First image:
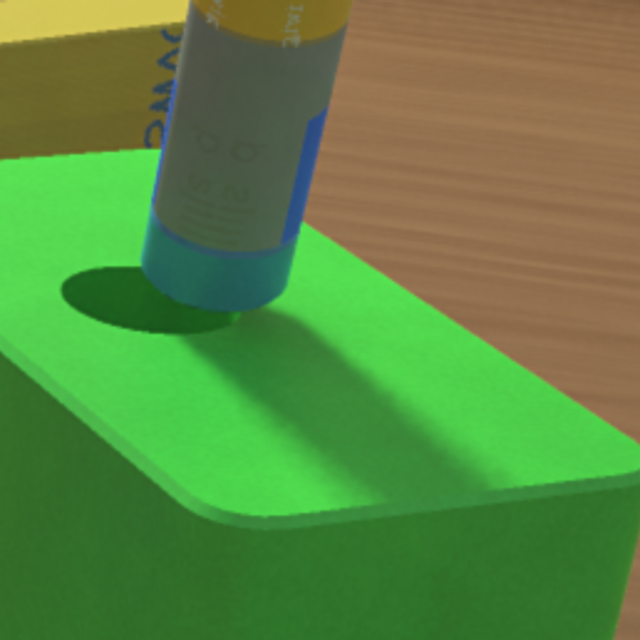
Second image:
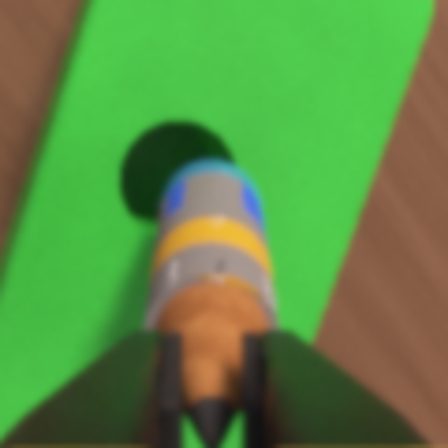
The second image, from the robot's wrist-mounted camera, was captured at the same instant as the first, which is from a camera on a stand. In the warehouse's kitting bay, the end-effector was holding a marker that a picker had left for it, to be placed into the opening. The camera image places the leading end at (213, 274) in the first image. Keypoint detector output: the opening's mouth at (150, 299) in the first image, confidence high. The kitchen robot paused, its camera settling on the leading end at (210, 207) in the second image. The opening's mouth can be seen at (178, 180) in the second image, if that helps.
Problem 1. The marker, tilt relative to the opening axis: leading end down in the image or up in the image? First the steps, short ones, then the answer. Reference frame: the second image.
Leading end at (210, 207)
50 mm back along its center line: (211, 312)
If it were straight, that would be at (276, 248)
The difference has a component of 64.3 px down in the image
At about 7.66 px/mm, that's 64.3 / 7.66 = 8.4 mm
Its back end leans asin(8.4 / 50) = 10° that way, so its leading end points up in the image
Answer: Up
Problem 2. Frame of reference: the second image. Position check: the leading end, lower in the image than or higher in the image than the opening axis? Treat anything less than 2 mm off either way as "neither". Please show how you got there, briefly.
Leading end at (210, 207), opening at (178, 180)
Gap along the axis ≈ 3.4 mm
Pushed straight in, it lands at (207, 205)
Its miss has a component of 25.4 px down in the image
Scale that way ≈ 5.87 px/mm
Offset = 25.4 / 5.87 = 4.3 mm
Answer: Lower
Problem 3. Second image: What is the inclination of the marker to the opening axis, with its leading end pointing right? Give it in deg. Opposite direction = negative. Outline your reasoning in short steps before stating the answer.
Leading end at (210, 207)
50 mm back along its center line: (211, 312)
If it were straight, that would be at (276, 248)
The difference has a component of 62.5 px left
At about 7.68 px/mm, that's 62.5 / 7.68 = 8.1 mm
Its back end leans asin(8.1 / 50) = 9° that way, so its leading end points right
Answer: 9
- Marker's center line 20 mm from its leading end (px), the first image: (245, 121)
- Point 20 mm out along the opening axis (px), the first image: (176, 128)
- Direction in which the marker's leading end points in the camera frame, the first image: [-0.04, 0.73, 0.68]
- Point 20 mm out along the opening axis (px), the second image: (197, 191)
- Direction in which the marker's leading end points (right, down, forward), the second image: [0.01, -0.39, 0.92]
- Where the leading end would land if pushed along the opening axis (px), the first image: (208, 303)
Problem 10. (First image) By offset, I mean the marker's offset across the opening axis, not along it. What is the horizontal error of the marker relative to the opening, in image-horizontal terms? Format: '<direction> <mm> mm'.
right 6.5 mm
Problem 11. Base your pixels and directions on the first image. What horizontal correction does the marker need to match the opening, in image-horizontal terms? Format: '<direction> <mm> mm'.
left 6.5 mm
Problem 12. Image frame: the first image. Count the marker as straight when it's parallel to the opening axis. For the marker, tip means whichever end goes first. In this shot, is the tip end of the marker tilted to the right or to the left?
It's tilted to the left.
